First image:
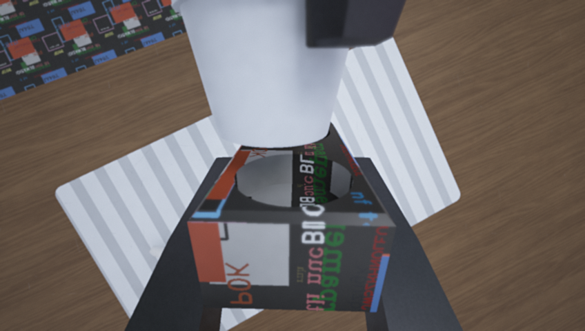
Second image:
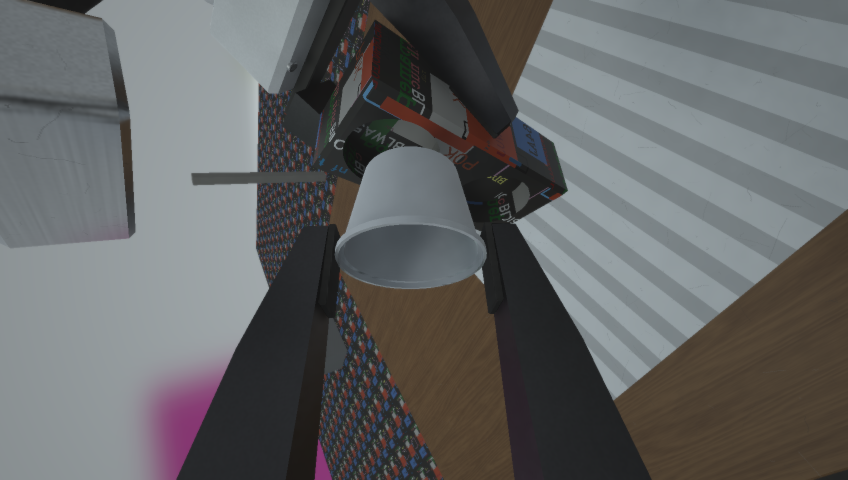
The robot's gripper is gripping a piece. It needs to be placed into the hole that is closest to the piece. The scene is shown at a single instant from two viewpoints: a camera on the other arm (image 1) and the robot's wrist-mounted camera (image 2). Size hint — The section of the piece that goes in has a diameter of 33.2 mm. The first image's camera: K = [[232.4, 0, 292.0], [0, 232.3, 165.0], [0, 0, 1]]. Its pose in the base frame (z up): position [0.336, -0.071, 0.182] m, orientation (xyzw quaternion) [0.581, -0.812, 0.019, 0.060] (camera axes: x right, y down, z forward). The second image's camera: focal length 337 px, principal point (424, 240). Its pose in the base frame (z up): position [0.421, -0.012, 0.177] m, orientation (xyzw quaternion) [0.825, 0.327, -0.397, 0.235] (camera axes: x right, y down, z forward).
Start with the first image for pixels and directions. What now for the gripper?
Move the piece 6.1 mm right and 4.5 mm towards the camera. Then slide it straight in.
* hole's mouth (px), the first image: (293, 174)
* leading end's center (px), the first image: (273, 129)
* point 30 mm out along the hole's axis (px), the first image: (295, 72)
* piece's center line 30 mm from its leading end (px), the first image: (271, 15)
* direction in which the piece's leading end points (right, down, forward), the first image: [-0.01, 0.91, 0.41]
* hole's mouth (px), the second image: (392, 157)
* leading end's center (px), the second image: (411, 180)
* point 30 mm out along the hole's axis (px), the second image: (391, 224)
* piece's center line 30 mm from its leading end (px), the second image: (411, 256)
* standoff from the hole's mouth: 13.5 mm
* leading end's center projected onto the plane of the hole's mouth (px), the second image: (410, 151)
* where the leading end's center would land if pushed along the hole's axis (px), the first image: (274, 168)
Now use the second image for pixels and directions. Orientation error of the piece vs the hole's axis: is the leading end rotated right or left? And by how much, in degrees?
right, 1°
